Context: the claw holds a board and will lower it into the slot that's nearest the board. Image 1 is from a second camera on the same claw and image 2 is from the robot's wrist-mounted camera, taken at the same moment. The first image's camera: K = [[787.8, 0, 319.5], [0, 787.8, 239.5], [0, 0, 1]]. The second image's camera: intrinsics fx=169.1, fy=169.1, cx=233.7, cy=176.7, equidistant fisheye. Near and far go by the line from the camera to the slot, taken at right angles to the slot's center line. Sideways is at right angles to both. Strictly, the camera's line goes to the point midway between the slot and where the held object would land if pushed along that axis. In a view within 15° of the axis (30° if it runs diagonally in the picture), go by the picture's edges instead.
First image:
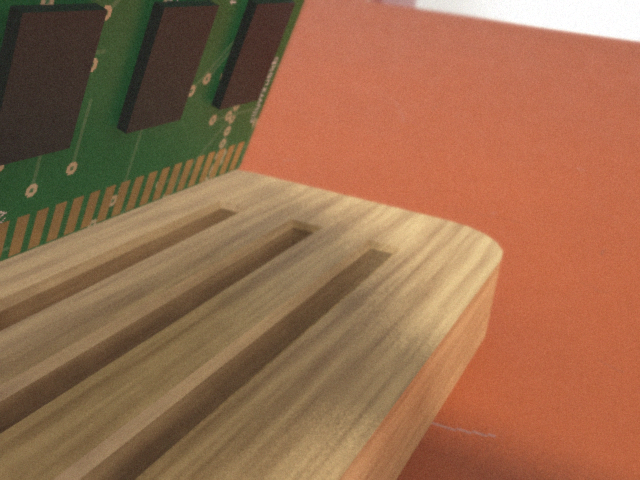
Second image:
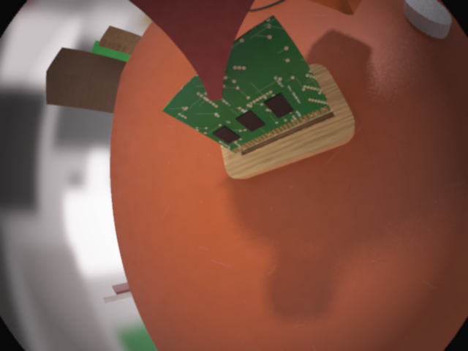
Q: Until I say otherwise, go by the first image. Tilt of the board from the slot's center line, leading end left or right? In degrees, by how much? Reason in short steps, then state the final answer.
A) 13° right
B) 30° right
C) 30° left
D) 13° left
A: Leading end at (70, 228)
10 mm back along its center line: (100, 124)
If it were straight, that would be at (69, 112)
The difference has a component of 30.1 px right
At about 13.12 px/mm, that's 30.1 / 13.12 = 2.3 mm
Its tail end leans asin(2.3 / 10) = 13° that way, so its leading end points left
So: D

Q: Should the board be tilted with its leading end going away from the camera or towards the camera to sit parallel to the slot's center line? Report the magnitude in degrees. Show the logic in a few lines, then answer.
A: If it were straight, the board would be seen about 69° from end-on
It's seen about 58° from end-on
Its tail end leans 69 - 58 = 11° towards the camera, so its leading end points away from the camera
So: 11° towards

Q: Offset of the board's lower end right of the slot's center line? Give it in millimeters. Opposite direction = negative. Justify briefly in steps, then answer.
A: Leading end at (70, 228), slot at (68, 282)
Gap along the axis ≈ 4.9 mm
Pushed straight in, it lands at (70, 281)
Its miss has a component of 2.4 px right
Scale that way ≈ 12.1 px/mm
Offset = 2.4 / 12.1 = 0.2 mm
So: +0.2

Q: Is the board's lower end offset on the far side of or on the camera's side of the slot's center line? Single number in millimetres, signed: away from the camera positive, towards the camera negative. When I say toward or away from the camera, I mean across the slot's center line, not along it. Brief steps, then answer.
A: The first image: leading end at (70, 228), slot at (68, 282)
The second image: leading end at (278, 132), slot at (282, 134)
Let g be the gap along the axis, d the offset away from the first image's camera, and s the offset to the right in the first image
s ≈ 0.2 mm
In the first image it looks 4.6 mm out along the axis: 0.91 g + 0.42 d = 4.6
In the second image it looks 0.3 mm across the axis (down is positive): 1.0 d + 0.06 s = 0.3
Solving: g = 4.9 mm, d = 0.3 mm
So: +0.3
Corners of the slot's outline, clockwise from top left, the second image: (240, 151), (332, 110), (334, 115), (241, 155)
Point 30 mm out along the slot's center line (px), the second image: (248, 115)
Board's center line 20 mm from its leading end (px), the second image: (253, 107)
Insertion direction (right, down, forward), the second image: [0.63, 0.02, 0.77]
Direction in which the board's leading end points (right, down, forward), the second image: [0.67, 0.31, 0.68]
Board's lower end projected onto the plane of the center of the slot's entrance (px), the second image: (282, 134)
